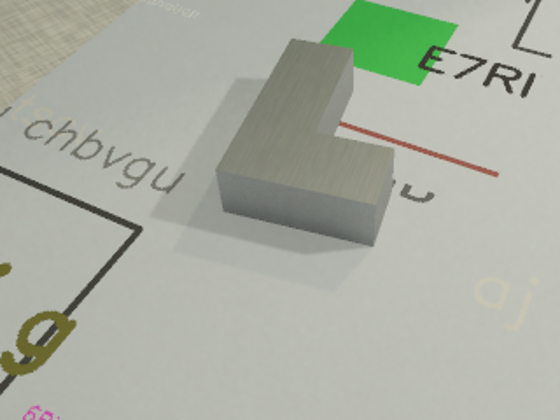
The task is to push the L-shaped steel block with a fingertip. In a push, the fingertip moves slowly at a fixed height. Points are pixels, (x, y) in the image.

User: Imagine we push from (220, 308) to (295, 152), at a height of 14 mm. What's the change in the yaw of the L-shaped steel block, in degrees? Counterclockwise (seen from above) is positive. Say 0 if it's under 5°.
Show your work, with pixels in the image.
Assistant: In the image, it goes mostly up.
The center of mass is at (305, 141).
The push's line passes through the center of mass.
Pushing up, through the center of mass, slides it with almost no turn.
Answer: 0
